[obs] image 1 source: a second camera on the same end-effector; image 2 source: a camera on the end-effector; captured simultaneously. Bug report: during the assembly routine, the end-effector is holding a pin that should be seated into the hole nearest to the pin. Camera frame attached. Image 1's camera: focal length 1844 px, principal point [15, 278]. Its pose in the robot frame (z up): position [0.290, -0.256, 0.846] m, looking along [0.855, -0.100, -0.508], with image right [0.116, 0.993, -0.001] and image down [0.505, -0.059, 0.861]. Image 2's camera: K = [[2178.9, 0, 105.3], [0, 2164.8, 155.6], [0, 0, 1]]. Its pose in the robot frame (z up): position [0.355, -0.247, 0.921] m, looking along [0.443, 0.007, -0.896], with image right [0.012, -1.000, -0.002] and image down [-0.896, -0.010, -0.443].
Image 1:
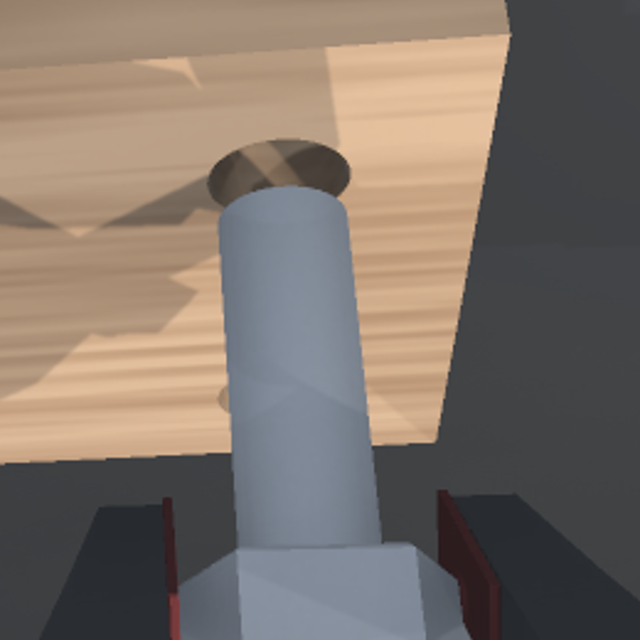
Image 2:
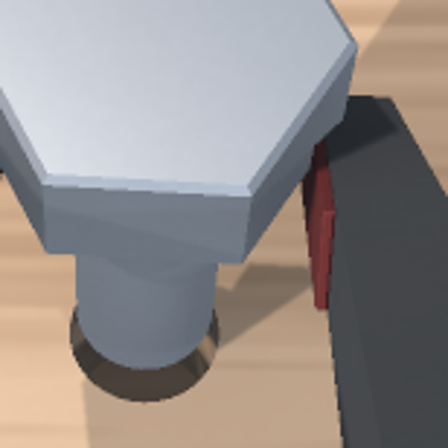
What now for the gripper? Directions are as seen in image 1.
Shift the pin 0.8 mm toward the viewer. Then slide it straight in.
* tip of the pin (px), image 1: [282, 221]
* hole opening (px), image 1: [278, 179]
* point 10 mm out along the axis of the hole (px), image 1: [287, 284]
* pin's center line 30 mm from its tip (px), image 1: [311, 565]
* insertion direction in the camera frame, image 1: [0.00, -0.86, 0.51]
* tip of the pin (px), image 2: [144, 305]
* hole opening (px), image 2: [144, 332]
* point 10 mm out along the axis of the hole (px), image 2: [146, 282]
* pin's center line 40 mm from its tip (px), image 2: [155, 56]
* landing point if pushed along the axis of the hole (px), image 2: [144, 322]
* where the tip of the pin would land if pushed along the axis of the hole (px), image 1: [279, 185]

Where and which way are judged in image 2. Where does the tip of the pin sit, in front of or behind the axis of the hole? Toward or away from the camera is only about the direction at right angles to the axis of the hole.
behind

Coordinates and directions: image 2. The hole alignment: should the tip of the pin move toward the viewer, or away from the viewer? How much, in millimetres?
toward, 0.8 mm
